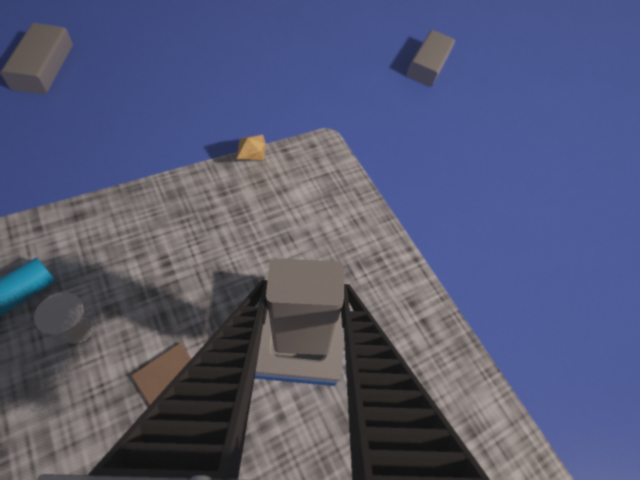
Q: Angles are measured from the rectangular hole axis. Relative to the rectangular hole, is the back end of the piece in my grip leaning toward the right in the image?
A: No
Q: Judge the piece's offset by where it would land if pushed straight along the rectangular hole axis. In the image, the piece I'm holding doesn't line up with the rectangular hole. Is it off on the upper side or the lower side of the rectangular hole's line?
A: lower
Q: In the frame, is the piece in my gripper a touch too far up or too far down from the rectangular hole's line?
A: down
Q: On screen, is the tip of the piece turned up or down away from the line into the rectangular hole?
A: down
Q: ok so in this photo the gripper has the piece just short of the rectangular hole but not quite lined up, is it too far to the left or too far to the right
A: too far to the left
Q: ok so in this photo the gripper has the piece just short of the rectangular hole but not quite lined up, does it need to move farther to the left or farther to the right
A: farther to the right
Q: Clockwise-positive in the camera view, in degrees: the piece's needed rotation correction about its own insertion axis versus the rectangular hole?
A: 2°
